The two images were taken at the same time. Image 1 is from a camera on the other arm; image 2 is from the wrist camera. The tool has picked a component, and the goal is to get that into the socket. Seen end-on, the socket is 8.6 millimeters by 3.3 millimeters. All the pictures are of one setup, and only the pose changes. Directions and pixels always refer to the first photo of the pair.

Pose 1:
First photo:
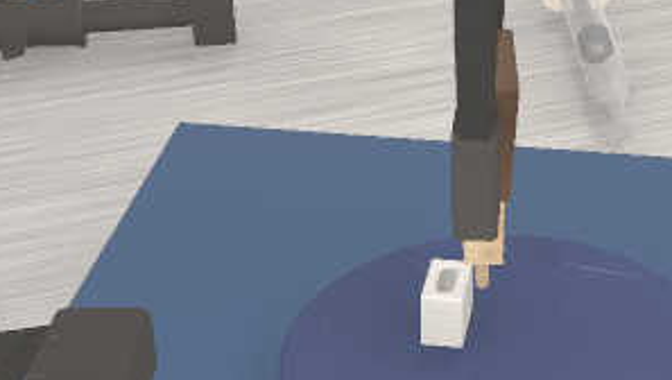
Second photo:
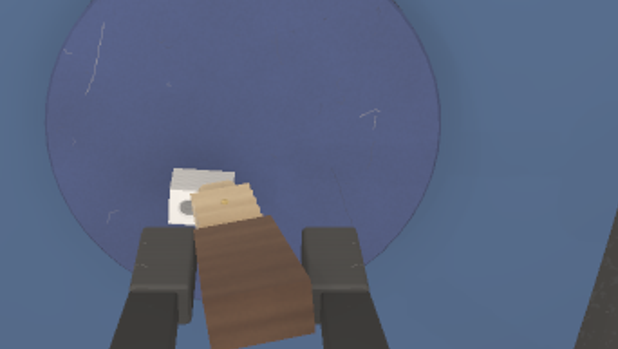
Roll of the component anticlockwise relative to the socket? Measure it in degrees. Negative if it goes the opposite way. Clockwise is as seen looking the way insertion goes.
+11

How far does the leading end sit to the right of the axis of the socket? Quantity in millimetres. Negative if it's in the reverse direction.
+6.5

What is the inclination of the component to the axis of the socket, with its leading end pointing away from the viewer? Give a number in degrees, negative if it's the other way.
+10

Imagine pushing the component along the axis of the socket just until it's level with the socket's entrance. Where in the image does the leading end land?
x=481, y=290

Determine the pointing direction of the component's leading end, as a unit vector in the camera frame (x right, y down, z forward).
[0.00, 0.67, 0.75]

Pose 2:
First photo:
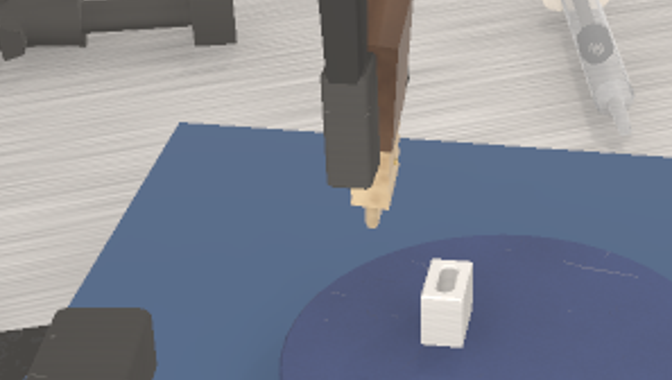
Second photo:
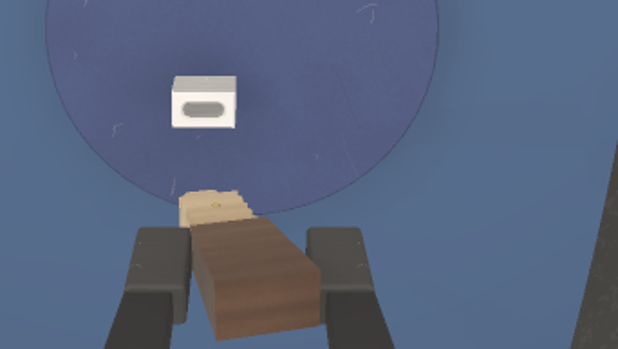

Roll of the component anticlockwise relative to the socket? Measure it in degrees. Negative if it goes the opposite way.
+1

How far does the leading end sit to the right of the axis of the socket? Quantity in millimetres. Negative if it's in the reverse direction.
-13.3

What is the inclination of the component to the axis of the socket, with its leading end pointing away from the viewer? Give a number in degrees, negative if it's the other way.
+16

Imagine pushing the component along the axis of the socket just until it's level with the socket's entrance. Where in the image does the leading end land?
x=377, y=271

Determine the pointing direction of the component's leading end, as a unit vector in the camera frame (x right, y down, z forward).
[-0.04, 0.58, 0.81]

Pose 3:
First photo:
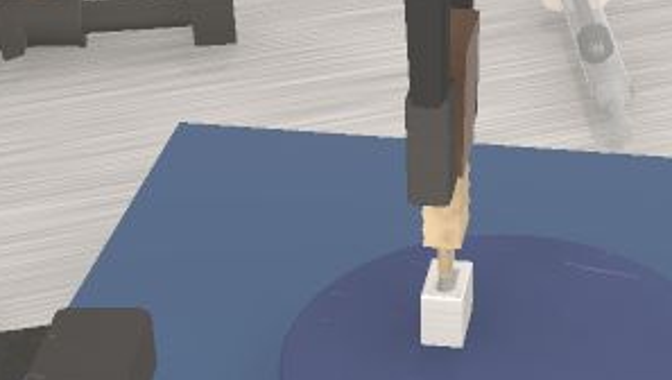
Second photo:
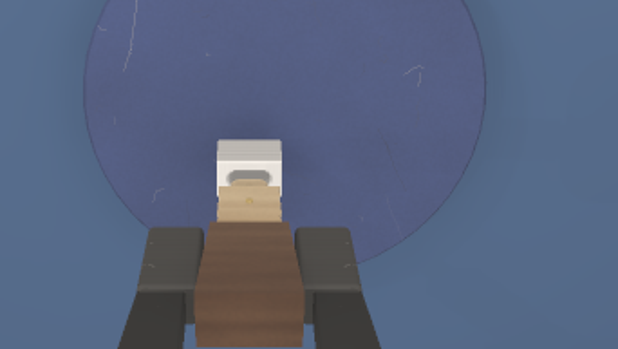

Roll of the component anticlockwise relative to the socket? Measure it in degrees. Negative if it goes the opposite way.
0

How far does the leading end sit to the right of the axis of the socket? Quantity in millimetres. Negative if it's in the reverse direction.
0.0

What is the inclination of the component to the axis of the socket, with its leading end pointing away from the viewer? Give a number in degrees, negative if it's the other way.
0

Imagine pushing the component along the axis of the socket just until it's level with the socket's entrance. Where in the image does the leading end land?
x=446, y=278

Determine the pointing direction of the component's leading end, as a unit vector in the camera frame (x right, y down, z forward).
[0.01, 0.78, 0.62]

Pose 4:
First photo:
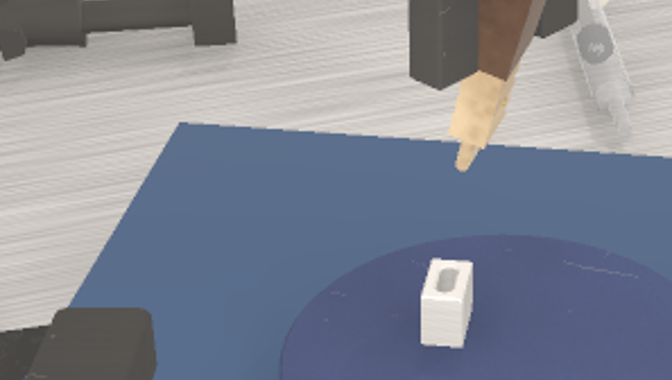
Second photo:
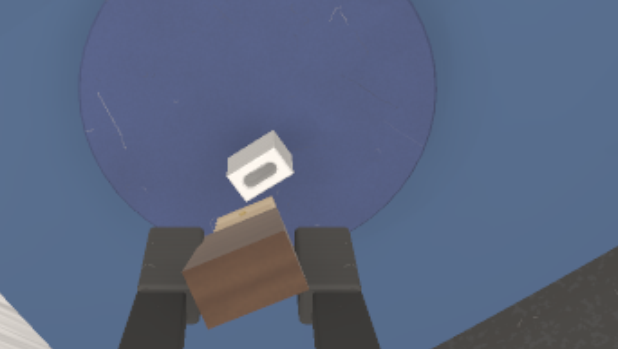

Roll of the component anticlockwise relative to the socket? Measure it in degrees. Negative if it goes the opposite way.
-11

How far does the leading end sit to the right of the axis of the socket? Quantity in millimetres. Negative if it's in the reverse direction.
+3.7

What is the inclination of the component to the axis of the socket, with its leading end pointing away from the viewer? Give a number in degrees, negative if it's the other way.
+10

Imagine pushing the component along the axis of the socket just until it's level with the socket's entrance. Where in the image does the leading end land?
x=466, y=280

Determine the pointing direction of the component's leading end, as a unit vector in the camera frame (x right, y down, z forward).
[-0.20, 0.65, 0.73]
